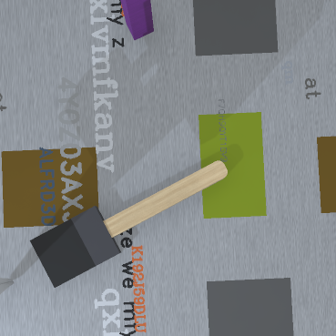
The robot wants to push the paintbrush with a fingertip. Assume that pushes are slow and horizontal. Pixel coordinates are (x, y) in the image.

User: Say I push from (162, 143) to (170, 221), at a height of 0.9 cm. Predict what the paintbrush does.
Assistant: It slides, and turns clockwise by about 20° (seen from above).

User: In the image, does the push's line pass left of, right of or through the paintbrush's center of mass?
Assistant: Right of it

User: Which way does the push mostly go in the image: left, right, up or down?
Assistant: down
